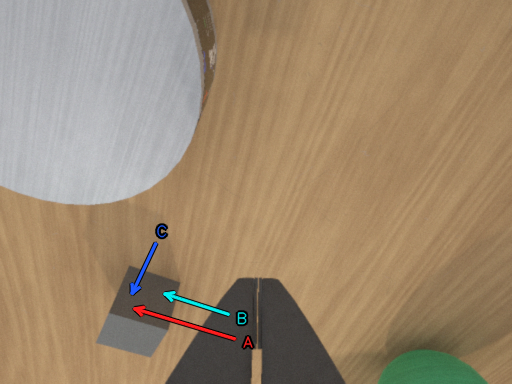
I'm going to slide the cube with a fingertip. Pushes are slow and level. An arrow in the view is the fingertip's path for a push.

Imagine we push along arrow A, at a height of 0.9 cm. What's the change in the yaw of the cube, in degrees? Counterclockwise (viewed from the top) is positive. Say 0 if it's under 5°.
-63
